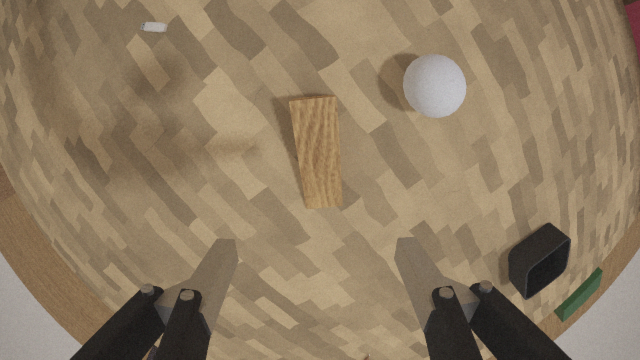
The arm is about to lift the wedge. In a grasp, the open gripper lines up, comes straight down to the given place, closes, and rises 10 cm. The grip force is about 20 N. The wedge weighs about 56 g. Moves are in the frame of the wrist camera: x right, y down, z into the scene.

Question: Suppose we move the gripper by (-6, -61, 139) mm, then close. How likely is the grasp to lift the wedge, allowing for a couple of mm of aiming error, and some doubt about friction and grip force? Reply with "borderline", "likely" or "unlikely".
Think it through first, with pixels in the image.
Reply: Open fingertips: (276, 145) and (346, 144)
Their height above the table: 15 mm
Way in: clear.
The fingers overlap it by 12 mm from their tips.
Width at the pads: 39 mm
Once gripped, the pads press on it head-on.
Weight: about 56 g
Center of mass: (317, 141), 3 mm horizontally from the middle of where it's gripped
The pads can hold that.
Answer: likely

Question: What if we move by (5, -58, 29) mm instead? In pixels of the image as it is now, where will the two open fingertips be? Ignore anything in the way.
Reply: (263, 123) and (389, 123)

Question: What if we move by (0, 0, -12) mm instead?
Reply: (227, 258) and (404, 257)

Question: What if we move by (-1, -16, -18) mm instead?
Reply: (215, 217) and (409, 215)

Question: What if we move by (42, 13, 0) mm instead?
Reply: (340, 281) and (477, 267)

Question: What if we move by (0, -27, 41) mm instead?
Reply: (258, 184) and (376, 183)

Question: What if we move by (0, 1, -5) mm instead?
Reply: (232, 256) and (397, 254)
